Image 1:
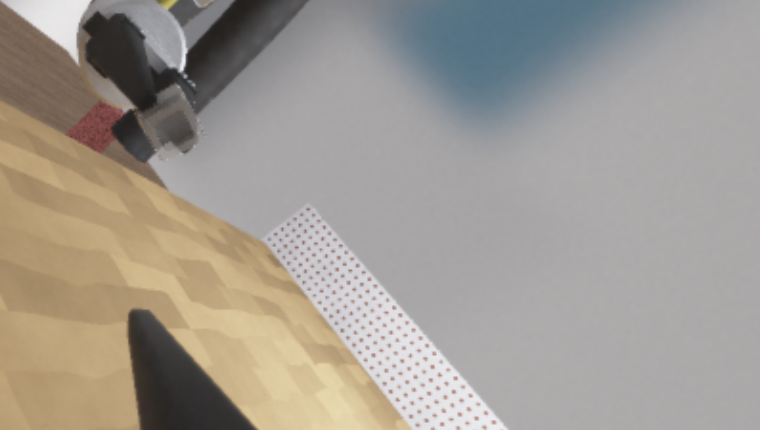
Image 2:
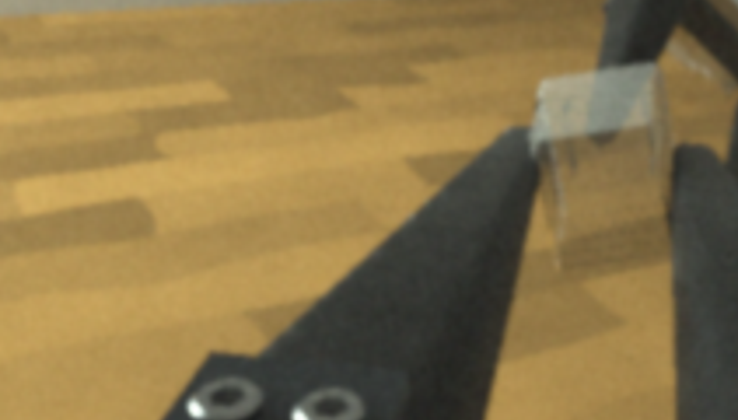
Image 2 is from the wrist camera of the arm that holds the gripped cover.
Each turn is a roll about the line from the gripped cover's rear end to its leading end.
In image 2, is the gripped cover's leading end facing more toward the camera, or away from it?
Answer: away
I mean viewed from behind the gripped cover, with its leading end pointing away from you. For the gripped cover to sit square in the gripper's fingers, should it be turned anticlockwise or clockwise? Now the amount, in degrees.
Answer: clockwise, 15 degrees
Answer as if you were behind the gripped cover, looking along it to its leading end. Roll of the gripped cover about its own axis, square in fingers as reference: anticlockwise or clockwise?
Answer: anticlockwise
